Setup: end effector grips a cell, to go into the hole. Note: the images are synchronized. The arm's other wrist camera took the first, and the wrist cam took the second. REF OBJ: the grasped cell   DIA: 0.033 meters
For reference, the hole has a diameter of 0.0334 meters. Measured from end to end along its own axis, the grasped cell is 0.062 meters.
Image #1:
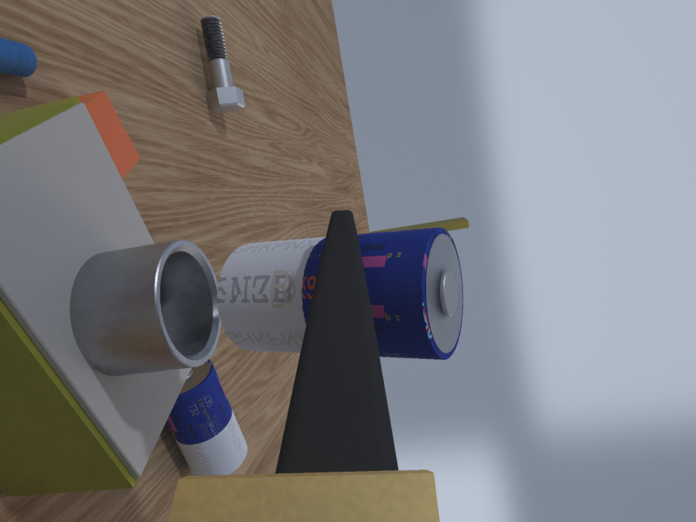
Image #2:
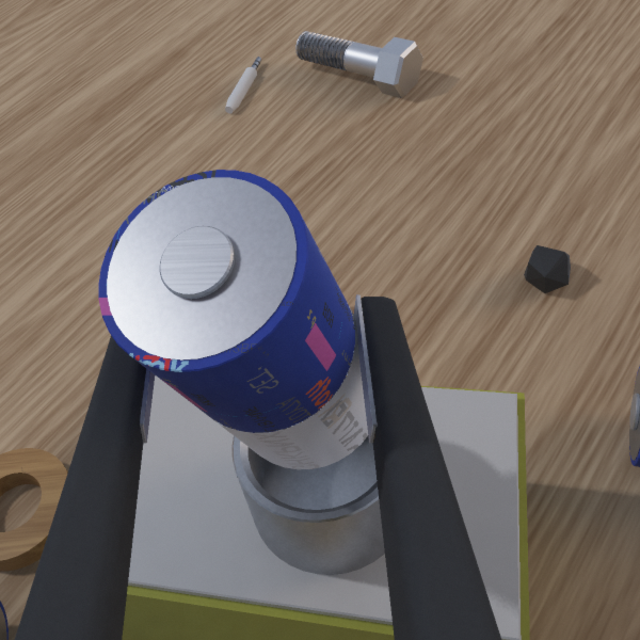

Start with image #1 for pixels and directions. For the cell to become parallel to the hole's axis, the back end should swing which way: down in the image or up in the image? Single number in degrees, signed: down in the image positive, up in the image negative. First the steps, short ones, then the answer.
Tip at (253, 296)
50 mm back along its center line: (405, 293)
If it were straight, that would be at (415, 273)
The difference has a component of 17.1 px down in the image
At about 3.64 px/mm, that's 17.1 / 3.64 = 4.7 mm
Its back end leans asin(4.7 / 50) = 5° that way, so its tip points up in the image
Final answer: -5
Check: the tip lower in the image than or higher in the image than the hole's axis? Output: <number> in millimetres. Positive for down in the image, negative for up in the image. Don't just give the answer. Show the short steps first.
Tip at (253, 296), hole at (192, 302)
Gap along the axis ≈ 20.9 mm
Pushed straight in, it lands at (192, 305)
Its miss has a component of 3.1 px down in the image
Scale that way ≈ 3.16 px/mm
Offset = 3.1 / 3.16 = 1.0 mm
Final answer: 1.0
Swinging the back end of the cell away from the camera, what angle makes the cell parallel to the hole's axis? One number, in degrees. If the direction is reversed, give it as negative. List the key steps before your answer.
If it were straight, the cell would be seen about 68° from end-on
It's seen about 51° from end-on
Its back end leans 68 - 51 = 17° closer to the camera, so its tip points farther from the camera
Final answer: 17
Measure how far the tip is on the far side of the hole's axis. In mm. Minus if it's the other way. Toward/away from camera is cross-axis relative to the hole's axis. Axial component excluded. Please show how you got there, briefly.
Image #1: tip at (253, 296), hole at (192, 302)
Image #2: tip at (306, 392), hole at (317, 439)
Let g be the gap along the axis, d the offset away from image #1's camera, and s the offset downward in image #1
s ≈ 1.0 mm
In image #1 it looks 18.0 mm out along the axis: 0.88 g + 0.48 d = 18.0
In image #2 it looks 0.0 mm across the axis (right is positive): 0.81 d + 0.59 s = 0.0
Solving: g = 20.9 mm, d = -0.7 mm
Final answer: -0.7
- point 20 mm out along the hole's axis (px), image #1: (251, 293)
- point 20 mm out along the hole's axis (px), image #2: (306, 389)
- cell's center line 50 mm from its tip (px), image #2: (224, 294)
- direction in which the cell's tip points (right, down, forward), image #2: [0.31, 0.43, 0.85]
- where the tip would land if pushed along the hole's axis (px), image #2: (317, 444)
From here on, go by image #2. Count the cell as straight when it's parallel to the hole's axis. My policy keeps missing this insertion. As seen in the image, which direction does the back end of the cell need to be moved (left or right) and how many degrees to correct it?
Right, 11 degrees
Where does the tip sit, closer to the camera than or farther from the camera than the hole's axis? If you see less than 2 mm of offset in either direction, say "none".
none
